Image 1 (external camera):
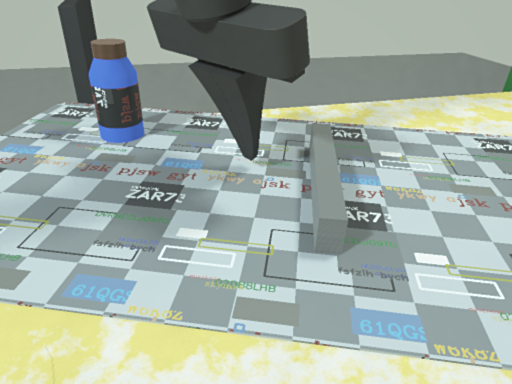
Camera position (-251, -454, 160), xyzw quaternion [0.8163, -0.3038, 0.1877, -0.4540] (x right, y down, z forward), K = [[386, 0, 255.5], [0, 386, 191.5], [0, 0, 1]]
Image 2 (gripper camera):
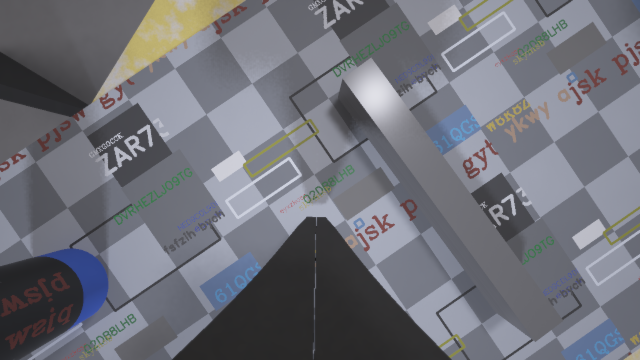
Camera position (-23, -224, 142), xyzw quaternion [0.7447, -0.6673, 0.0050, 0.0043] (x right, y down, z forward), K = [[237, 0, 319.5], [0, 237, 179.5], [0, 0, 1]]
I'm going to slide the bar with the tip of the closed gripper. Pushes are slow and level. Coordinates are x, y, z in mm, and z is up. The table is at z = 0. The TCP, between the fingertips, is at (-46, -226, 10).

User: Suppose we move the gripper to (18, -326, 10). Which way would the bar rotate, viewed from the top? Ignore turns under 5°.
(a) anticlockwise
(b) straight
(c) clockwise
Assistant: c

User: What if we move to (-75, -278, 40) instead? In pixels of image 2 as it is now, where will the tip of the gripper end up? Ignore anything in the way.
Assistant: (429, 312)

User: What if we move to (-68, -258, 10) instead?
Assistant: (369, 267)

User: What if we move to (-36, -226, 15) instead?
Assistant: (318, 204)
